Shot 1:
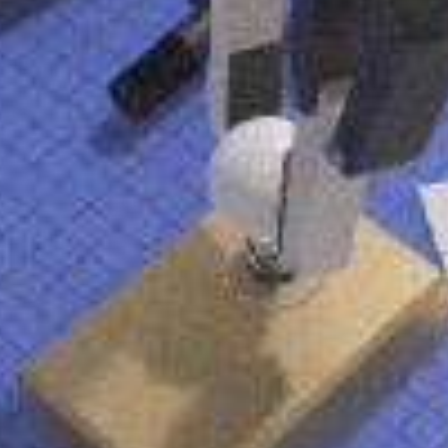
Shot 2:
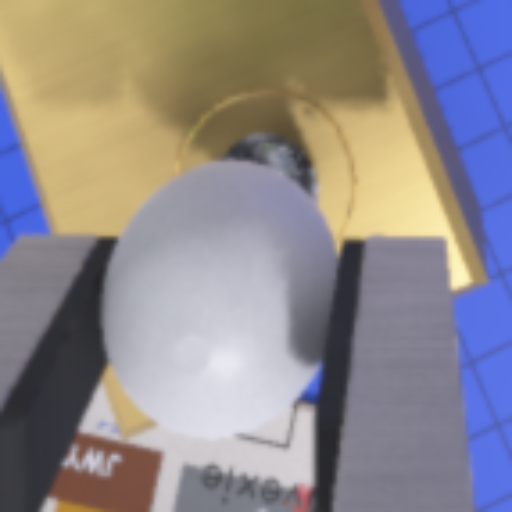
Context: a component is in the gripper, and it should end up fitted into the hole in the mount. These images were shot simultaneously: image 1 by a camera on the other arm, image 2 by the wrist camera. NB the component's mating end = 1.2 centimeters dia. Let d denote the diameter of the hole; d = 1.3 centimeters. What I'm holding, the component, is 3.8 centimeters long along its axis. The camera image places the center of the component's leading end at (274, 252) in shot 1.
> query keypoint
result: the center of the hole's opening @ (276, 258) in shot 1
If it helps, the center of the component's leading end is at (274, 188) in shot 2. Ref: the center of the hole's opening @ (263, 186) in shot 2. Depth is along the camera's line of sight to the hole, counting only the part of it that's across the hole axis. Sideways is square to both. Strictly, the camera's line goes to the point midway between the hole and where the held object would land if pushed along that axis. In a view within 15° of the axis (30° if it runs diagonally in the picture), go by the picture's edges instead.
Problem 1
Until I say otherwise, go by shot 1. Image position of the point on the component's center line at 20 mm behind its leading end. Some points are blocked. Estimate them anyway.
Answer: (270, 197)
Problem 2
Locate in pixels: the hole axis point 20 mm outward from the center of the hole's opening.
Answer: (271, 200)
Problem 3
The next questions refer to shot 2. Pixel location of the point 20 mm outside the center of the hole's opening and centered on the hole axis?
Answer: (233, 260)
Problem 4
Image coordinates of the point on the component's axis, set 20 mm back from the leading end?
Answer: (238, 261)
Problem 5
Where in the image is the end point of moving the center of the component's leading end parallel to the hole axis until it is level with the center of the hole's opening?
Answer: (275, 187)
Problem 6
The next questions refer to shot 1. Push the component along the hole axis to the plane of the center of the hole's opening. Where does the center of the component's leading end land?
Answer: (274, 253)
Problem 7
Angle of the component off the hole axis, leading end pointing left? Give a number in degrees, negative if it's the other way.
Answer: 1
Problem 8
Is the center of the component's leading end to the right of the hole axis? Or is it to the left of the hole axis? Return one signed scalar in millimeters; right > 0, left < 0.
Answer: -0.5
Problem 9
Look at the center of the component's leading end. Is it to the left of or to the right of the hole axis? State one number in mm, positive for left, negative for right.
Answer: 0.5
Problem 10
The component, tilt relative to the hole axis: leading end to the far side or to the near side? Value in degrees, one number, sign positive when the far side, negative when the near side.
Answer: 2
